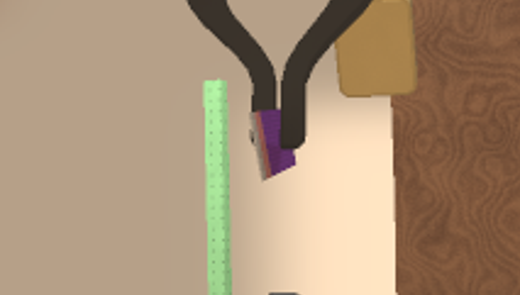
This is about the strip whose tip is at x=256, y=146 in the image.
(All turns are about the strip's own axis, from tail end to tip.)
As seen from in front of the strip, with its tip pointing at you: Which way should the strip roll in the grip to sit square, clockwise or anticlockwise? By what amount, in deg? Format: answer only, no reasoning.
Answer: Clockwise, 7°

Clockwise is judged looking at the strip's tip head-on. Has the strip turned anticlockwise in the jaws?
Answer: Yes

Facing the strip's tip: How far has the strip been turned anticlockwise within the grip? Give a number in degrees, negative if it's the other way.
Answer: 7
